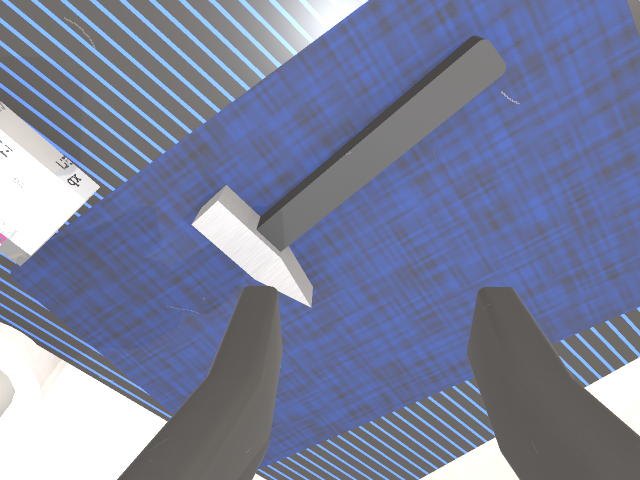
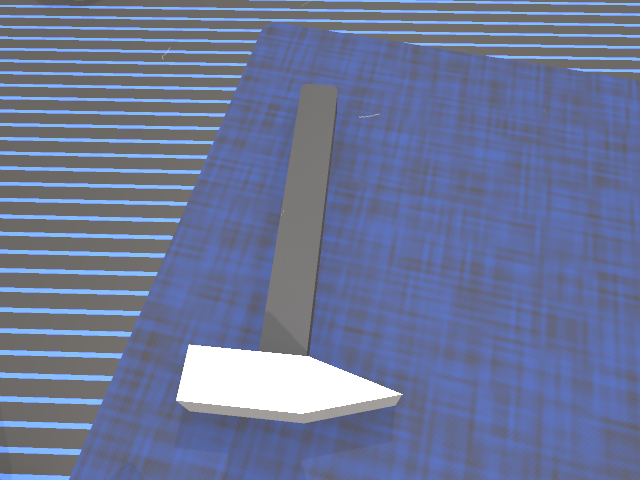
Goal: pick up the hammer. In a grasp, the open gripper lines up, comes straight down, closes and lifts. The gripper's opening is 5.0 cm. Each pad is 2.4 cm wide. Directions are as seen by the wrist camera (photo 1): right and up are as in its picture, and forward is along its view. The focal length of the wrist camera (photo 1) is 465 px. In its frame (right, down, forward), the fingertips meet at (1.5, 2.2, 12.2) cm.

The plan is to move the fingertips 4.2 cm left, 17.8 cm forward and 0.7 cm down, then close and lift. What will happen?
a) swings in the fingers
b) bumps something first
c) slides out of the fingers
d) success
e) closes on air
d

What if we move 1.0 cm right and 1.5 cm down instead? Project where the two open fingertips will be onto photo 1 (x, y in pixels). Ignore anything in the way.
(316, 379) and (508, 381)

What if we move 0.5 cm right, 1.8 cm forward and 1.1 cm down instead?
(301, 347) and (467, 348)
